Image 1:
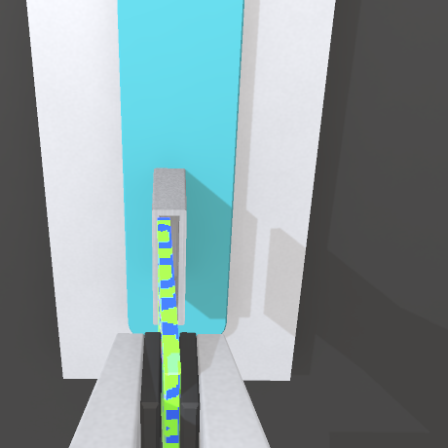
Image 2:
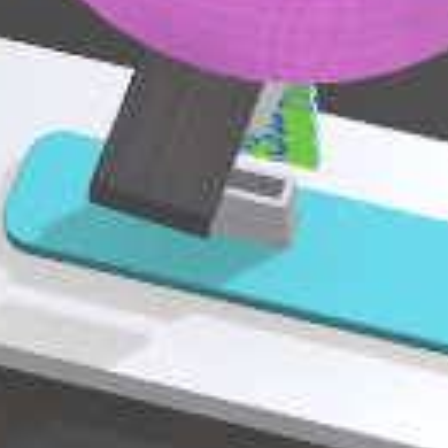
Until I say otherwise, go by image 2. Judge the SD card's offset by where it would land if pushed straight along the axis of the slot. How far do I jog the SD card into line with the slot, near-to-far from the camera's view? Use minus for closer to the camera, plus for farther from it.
+2.0 mm
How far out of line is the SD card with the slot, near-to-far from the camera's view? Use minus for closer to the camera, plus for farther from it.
-2.0 mm
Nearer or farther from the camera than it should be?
nearer
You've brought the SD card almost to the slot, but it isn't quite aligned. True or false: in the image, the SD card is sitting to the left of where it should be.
False
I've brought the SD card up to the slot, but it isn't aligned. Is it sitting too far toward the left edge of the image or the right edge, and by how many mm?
The right edge, 6.8 mm
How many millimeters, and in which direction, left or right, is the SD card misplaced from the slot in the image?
6.8 mm, right
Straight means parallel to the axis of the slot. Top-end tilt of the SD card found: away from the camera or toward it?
The top end is tilted 2.6° toward the camera.
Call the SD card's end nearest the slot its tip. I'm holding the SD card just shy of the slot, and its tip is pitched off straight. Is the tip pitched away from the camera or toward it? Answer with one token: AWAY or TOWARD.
AWAY
